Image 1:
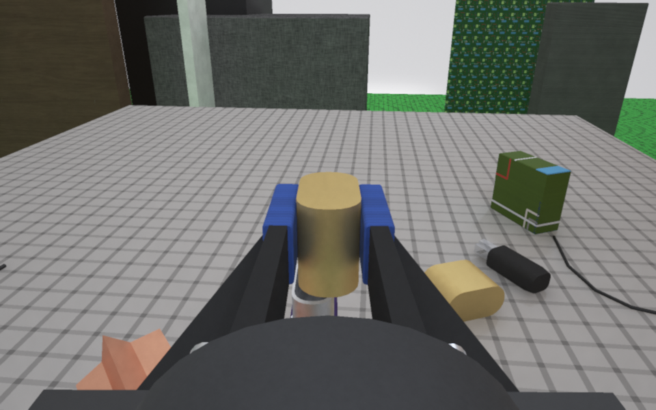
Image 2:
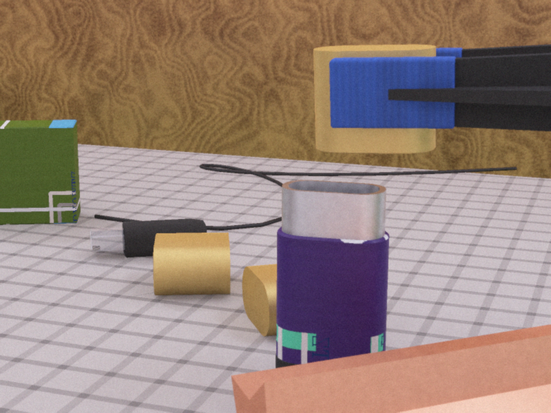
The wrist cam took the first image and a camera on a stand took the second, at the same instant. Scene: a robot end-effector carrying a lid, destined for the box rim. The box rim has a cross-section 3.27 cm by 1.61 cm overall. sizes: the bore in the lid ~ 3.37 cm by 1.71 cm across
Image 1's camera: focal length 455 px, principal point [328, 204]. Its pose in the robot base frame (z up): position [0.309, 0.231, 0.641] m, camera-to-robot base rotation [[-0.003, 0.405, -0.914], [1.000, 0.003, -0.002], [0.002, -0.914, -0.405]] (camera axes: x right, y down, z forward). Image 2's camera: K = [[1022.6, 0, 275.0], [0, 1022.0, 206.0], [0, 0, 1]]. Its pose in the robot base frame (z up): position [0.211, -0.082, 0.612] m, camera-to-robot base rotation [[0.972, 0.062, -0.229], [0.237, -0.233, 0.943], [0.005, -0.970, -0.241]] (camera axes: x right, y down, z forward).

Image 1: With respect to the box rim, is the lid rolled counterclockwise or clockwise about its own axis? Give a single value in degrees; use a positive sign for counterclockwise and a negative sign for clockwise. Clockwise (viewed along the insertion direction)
1

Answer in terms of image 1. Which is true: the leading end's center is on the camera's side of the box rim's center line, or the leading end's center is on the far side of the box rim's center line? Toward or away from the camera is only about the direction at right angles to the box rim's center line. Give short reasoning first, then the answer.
Image 1: leading end at [328, 269], box rim at [313, 279]
Image 2: leading end at [375, 147], box rim at [333, 187]
Let g be the gap along the axis, d the offset away from image 1's camera, and s the offset to the right in image 1
s ≈ 5.5 mm
In image 1 it looks 3.5 mm out along the axis: 0.84 g + 0.55 d - 0.01 s = 3.5
In image 2 it looks 12.7 mm across the axis (right is positive): -0.99 d + 0.16 s = 12.7
Solving: g = 12.0 mm, d = -11.9 mm
Answer: camera's side

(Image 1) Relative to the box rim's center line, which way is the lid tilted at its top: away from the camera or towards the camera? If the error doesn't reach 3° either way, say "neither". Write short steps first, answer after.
Leading end at [328, 269]
30 mm back along its center line: [328, 191]
If it were straight, that would be at [328, 192]
The difference has a component of 1.3 px away from the camera
At about 1.13 px/mm, that's 1.3 / 1.13 = 1.2 mm
Its top leans asin(1.2 / 30) = 2° that way, so its leading end points towards the camera
Answer: neither

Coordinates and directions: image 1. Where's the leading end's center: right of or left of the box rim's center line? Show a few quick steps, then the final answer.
Leading end at [328, 269], box rim at [313, 279]
Gap along the axis ≈ 12.0 mm
Pushed straight on, it lands at [328, 297]
Its miss has a component of 14.4 px right
Scale that way ≈ 2.6 px/mm
Offset = 14.4 / 2.6 = 5.5 mm
Answer: right
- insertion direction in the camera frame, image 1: [0.00, 0.91, 0.40]
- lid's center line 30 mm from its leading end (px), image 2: [374, 51]
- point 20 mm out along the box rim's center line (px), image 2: [335, 123]
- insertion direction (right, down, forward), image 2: [-0.01, 0.97, 0.24]
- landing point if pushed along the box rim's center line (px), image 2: [374, 185]

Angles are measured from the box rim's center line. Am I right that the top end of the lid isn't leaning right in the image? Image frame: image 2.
Yes

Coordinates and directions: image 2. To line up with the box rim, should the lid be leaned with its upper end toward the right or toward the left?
Its upper end should be leaned toward the right.

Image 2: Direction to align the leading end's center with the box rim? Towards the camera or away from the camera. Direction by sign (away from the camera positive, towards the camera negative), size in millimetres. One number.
-3.8

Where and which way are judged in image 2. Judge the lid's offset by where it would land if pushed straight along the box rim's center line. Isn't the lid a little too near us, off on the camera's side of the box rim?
No
